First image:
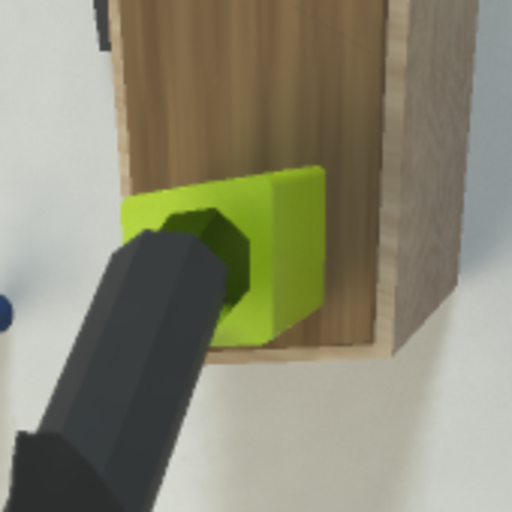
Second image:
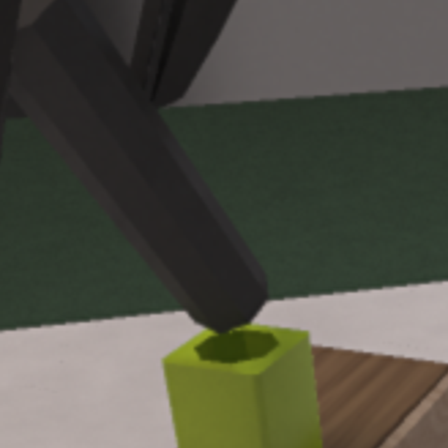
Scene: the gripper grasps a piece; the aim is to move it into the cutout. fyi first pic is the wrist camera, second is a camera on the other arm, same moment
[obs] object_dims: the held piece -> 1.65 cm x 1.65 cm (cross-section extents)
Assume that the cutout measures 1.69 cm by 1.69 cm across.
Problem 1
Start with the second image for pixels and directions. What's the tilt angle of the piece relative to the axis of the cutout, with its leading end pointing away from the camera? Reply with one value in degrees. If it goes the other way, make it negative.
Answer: +30

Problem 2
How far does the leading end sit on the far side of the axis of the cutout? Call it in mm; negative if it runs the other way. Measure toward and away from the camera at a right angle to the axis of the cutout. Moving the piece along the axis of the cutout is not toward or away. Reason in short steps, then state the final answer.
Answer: The second image: leading end at (230,297), cutout at (237,346)
The first image: leading end at (168,278), cutout at (195,269)
Let g be the gap along the axis, d the offset away from the second image's camera, and s the offset to the right in the second image
s ≈ 0.1 mm
In the second image it looks 10.0 mm out along the axis: 0.92 g + 0.39 d = 10.0
In the first image it looks -0.1 mm across the axis (down is positive): -0.94 d - 0.35 s = -0.1
Solving: g = 10.8 mm, d = 0.1 mm
=> +0.1

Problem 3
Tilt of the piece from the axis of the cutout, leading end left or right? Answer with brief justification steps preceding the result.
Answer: Leading end at (230,297)
50 mm back along its center line: (108,132)
If it were straight, that would be at (193,47)
The difference has a component of 92.6 px left
At about 5.8 px/mm, that's 92.6 / 5.8 = 16.0 mm
Its rear end leans asin(16.0 / 50) = 19° that way, so its leading end points right
=> right
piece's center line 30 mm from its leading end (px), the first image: (105,441)
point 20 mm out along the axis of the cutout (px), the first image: (143,289)
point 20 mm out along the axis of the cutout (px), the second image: (223,256)
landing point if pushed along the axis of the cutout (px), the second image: (237,345)
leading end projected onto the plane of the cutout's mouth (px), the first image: (194,268)

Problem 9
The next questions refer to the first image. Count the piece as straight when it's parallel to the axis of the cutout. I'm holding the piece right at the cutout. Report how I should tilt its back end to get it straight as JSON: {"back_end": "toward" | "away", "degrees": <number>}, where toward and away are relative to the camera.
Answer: {"back_end": "toward", "degrees": 9}

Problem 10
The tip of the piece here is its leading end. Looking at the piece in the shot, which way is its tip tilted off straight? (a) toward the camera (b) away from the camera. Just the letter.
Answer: a
